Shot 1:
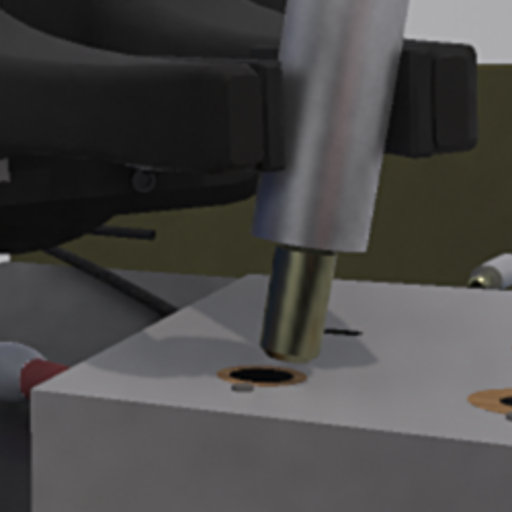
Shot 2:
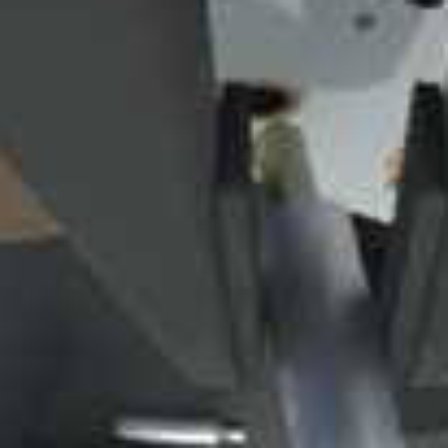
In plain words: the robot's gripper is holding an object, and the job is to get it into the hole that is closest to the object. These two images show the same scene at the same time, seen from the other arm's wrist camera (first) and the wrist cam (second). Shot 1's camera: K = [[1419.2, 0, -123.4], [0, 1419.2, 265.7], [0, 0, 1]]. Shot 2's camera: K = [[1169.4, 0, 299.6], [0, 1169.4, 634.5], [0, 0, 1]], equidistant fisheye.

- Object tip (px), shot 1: (287, 358)
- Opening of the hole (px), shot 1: (261, 375)
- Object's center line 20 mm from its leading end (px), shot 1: (323, 143)
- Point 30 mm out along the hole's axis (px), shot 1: (266, 54)
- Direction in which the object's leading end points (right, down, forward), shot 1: [-0.12, 0.98, 0.16]
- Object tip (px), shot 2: (276, 132)
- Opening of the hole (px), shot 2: (260, 101)
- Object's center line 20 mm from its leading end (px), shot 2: (316, 302)
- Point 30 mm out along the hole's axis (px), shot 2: (274, 370)
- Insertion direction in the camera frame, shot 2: [-0.06, -0.99, 0.14]
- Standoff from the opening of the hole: 2.2 mm
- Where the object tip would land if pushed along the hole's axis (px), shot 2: (275, 114)
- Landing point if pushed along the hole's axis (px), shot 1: (287, 381)
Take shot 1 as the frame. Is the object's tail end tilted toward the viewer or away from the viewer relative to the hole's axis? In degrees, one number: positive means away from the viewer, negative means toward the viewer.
3
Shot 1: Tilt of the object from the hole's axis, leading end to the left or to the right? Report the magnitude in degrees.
8 degrees left
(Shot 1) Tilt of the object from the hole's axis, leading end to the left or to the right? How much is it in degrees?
8 degrees left
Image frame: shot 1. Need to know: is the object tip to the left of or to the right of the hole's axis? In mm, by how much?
2.3 mm right
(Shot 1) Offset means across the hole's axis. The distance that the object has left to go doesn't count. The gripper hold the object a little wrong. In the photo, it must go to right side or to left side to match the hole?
Left side
